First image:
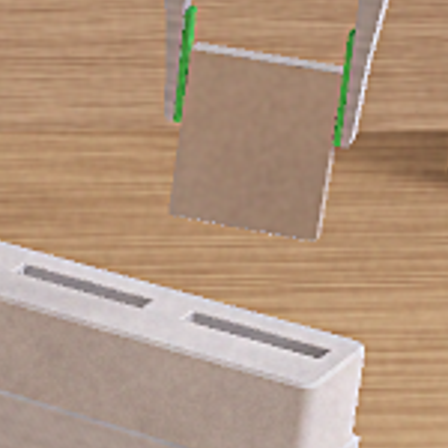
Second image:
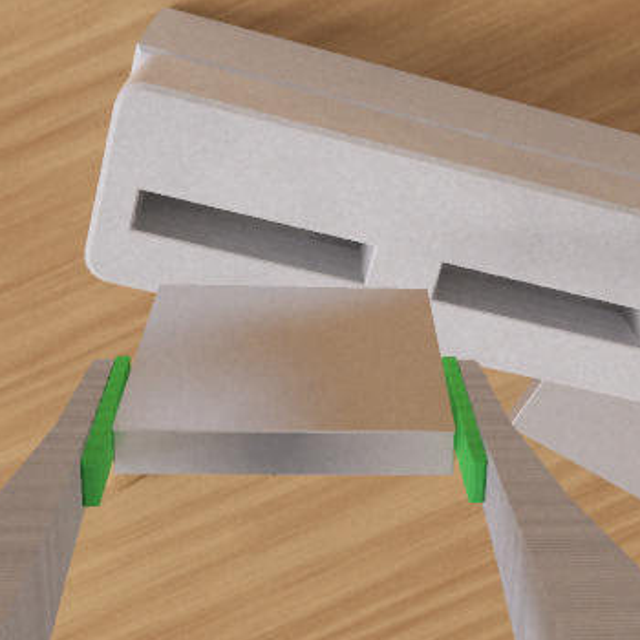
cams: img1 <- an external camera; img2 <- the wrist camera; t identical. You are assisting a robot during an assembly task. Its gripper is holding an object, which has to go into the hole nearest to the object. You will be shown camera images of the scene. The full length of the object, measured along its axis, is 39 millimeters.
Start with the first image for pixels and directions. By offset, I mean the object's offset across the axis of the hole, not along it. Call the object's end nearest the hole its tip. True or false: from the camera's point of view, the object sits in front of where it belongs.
False
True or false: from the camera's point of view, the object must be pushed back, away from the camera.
False
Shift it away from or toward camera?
Toward
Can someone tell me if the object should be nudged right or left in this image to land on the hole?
It should be nudged right.
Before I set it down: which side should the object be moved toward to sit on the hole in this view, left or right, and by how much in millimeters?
Right, 5.7 millimeters
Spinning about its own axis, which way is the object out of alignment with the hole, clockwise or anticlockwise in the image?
It's out anticlockwise.
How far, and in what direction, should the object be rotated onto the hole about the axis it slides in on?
13 degrees clockwise
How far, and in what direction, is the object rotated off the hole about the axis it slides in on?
13 degrees counterclockwise
